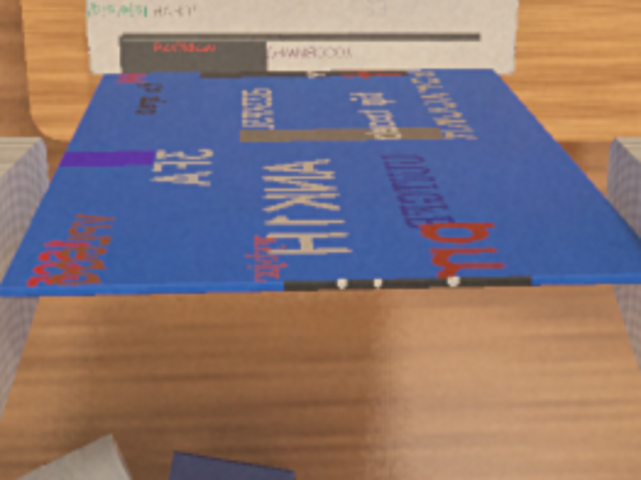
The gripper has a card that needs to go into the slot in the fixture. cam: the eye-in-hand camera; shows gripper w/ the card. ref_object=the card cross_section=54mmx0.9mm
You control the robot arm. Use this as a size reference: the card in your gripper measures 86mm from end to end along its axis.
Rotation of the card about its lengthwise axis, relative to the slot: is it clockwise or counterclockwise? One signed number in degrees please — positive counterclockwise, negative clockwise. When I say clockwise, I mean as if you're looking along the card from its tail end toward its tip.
0
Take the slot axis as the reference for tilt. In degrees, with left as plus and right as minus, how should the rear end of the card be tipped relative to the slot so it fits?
+3°
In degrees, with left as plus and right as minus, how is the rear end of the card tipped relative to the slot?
-3°
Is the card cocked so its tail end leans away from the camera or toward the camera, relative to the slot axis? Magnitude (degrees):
Toward, 5 degrees
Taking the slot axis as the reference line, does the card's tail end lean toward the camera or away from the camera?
Toward
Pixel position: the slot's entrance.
(301, 36)
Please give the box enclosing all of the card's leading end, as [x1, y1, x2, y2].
[113, 68, 482, 79]
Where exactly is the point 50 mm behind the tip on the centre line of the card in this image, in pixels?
(317, 168)
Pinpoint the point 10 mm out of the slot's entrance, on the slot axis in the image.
(300, 54)
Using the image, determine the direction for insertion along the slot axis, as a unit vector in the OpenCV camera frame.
[0.00, -0.39, 0.92]
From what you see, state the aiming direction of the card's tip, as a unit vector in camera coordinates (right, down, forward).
[-0.06, -0.30, 0.95]
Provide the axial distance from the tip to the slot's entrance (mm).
19.3 mm
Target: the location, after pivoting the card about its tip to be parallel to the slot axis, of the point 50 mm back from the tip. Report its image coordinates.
(290, 208)
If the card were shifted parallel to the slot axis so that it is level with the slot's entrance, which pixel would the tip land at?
(301, 37)
